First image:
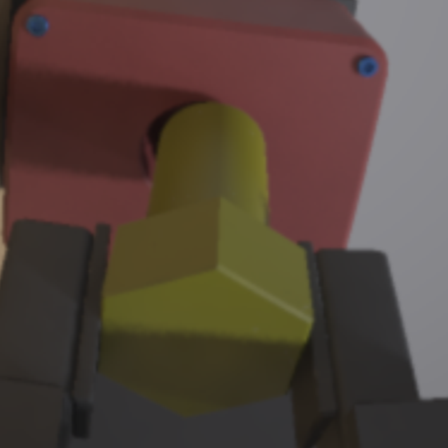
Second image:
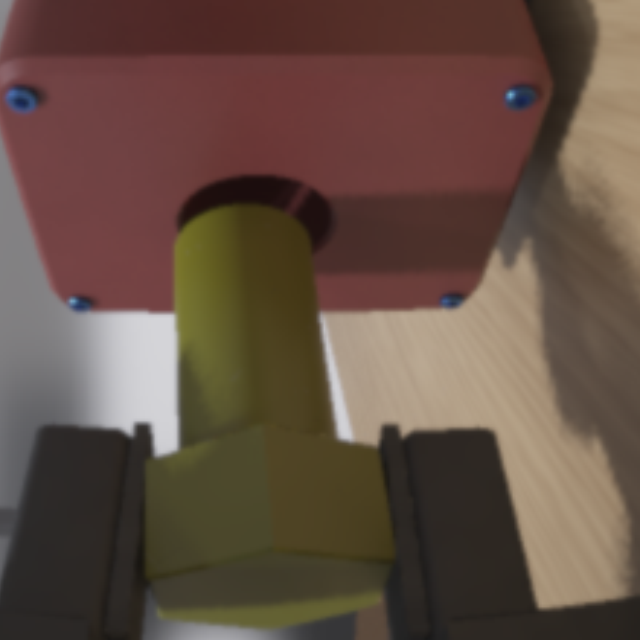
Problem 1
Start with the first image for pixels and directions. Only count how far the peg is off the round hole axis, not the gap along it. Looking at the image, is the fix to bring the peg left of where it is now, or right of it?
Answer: The fix is to bring it left.

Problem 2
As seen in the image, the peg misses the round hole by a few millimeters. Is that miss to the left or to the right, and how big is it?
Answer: To the right, 3 mm

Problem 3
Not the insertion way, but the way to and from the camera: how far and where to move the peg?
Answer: 3 mm farther from the camera

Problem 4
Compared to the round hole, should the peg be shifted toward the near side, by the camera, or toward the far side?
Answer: Toward the far side, 3 mm.

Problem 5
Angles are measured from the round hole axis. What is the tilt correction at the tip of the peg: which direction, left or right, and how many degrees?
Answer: Left, 4.7°

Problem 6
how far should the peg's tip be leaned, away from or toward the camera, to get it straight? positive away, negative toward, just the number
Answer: +5.5°

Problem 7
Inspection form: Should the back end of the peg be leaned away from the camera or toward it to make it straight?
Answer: The back end should be leaned 5.5° toward the camera.
